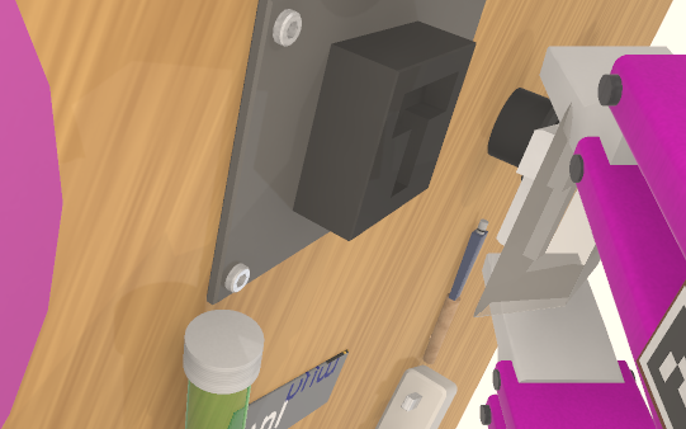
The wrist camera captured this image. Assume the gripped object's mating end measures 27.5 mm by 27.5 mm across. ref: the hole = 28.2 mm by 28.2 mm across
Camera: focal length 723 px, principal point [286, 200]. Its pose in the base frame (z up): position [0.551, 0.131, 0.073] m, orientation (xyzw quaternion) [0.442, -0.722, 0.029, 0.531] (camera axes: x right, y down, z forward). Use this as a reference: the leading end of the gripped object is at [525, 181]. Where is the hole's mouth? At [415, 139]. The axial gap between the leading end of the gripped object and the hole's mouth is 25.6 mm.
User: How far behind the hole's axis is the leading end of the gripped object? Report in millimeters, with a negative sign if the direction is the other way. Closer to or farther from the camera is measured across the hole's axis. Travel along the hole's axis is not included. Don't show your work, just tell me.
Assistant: 3
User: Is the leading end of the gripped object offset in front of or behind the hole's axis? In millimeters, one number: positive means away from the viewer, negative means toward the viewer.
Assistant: 3
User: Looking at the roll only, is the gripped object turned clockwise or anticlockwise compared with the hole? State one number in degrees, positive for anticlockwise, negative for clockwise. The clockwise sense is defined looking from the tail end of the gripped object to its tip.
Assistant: -10
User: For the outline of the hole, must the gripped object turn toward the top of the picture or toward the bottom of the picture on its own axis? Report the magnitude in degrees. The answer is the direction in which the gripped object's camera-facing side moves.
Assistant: 10° down
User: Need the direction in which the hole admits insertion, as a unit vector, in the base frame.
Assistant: [0.00, 0.00, -1.00]
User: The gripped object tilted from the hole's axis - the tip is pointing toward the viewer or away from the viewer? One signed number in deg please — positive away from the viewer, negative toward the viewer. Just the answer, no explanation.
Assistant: 0
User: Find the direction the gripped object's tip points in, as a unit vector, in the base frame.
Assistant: [0.00, 0.00, -1.00]
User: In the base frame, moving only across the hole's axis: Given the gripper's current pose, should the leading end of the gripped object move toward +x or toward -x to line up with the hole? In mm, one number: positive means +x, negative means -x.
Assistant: 1
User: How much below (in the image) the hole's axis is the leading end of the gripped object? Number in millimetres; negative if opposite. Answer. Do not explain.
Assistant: -1
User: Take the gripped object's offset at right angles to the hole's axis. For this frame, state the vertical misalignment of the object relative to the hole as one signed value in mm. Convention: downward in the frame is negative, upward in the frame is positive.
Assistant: +1 mm
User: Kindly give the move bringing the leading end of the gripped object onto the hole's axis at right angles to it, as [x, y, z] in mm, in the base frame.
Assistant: [1.3, 3.0, 0.0]
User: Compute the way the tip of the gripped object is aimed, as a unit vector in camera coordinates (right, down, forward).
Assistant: [-0.79, -0.43, 0.43]
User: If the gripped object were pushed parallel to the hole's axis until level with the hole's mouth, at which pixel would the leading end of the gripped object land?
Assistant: [421, 136]
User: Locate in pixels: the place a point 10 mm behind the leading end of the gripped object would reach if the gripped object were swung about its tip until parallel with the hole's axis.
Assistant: [569, 201]
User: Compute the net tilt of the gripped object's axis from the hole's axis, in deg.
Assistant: 0
